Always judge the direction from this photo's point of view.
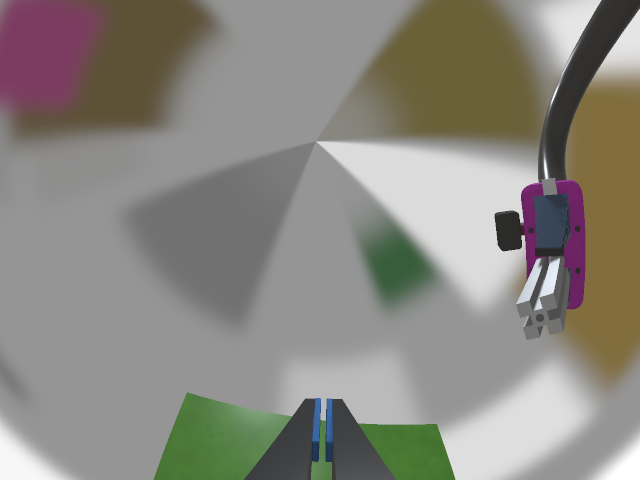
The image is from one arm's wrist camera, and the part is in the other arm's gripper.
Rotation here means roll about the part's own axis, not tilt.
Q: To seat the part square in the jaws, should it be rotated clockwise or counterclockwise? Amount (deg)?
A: clockwise, 20°
